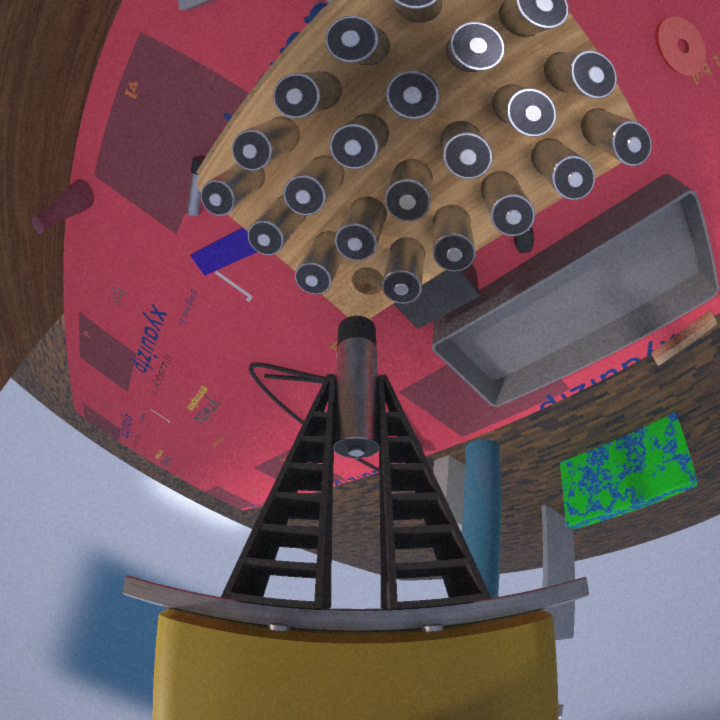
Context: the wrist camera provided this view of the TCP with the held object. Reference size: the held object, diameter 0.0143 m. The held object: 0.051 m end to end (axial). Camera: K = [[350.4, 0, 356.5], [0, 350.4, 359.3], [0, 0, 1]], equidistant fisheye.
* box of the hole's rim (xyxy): [352, 267, 384, 294]
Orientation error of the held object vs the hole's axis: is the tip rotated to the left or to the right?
left
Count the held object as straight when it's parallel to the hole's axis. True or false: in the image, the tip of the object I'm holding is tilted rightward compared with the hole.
False
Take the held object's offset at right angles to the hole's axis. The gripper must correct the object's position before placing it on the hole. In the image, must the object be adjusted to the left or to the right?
To the left
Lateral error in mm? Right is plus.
1.2 mm
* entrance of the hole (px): [368, 281]
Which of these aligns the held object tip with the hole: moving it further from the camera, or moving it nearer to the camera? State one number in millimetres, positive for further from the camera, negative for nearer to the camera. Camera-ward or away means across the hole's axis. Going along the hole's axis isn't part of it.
-0.4
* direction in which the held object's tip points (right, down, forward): [0.00, -0.76, 0.65]
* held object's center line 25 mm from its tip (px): [356, 381]
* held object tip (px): [356, 328]
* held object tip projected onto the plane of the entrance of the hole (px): [370, 282]
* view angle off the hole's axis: 35 deg
